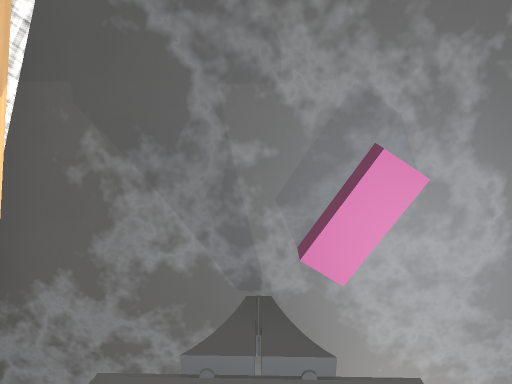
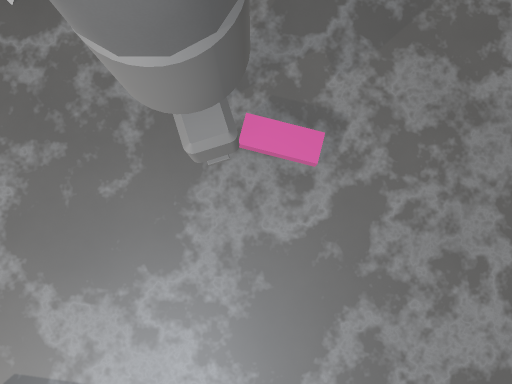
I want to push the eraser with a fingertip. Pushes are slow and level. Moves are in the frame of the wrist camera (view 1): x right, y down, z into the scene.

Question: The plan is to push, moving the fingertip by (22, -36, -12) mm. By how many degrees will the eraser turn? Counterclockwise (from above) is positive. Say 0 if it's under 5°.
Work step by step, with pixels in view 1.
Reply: The push goes from (258, 304) to (307, 232).
In view 1, it goes mostly up.
The center of mass is at (358, 216).
The push's line passes left of the center of mass.
Pushing up, left of the center of mass, turns it clockwise.
Answer: -12
